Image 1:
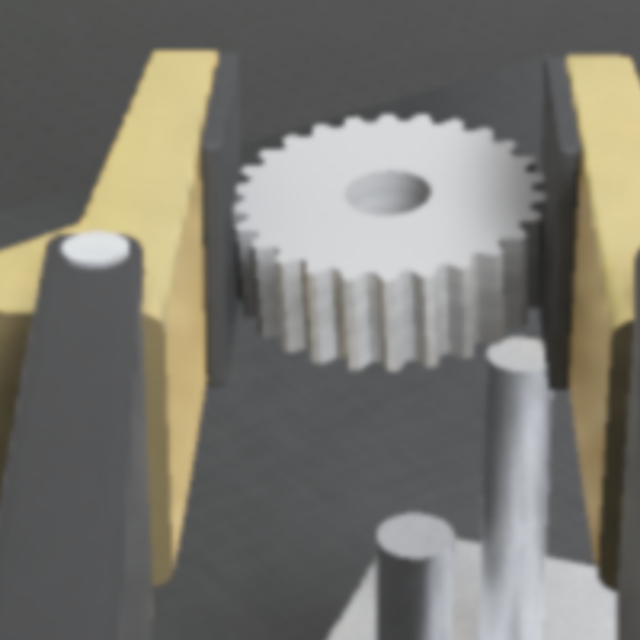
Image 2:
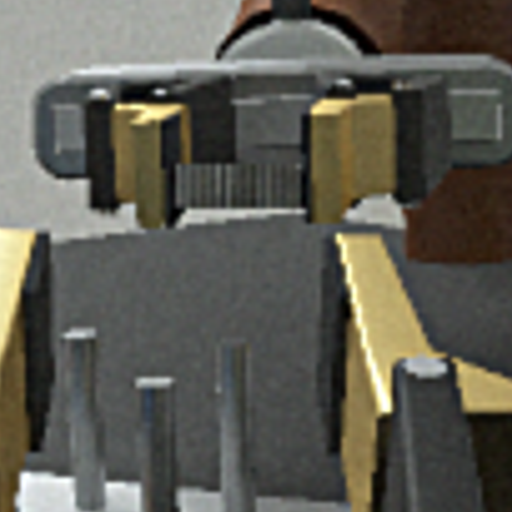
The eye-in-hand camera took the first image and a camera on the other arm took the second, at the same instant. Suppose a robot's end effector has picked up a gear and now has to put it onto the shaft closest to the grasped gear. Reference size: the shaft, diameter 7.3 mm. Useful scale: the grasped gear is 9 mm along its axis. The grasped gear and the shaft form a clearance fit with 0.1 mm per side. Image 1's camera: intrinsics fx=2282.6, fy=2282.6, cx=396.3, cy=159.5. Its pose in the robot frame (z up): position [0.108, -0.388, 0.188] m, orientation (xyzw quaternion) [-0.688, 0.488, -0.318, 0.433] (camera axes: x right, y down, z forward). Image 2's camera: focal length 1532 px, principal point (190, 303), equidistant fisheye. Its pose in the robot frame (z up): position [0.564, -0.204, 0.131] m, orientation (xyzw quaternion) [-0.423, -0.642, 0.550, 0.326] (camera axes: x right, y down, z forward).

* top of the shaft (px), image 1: (415, 535)
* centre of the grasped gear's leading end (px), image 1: (392, 279)
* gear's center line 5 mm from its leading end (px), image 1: (389, 232)
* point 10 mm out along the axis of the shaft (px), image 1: (417, 445)
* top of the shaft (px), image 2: (232, 341)
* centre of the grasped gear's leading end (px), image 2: (239, 207)
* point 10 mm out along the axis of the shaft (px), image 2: (230, 295)
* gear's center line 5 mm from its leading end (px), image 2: (239, 183)
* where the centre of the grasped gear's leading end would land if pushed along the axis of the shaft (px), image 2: (245, 339)
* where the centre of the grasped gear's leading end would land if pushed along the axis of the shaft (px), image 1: (388, 545)
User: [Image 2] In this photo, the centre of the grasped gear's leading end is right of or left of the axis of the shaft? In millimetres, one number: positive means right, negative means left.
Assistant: 2.7
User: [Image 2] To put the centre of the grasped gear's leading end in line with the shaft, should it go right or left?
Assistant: left
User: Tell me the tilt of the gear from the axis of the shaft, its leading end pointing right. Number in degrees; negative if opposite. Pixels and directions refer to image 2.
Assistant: -4
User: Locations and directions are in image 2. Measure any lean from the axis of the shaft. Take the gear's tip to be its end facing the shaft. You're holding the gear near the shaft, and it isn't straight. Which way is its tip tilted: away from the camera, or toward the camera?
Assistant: toward
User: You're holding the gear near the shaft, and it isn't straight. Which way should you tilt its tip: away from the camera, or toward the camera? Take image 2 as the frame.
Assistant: away
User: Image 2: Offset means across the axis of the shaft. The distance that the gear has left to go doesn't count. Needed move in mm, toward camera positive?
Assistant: 1.4 mm
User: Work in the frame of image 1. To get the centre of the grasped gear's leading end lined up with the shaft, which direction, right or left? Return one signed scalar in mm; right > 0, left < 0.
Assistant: 2.6
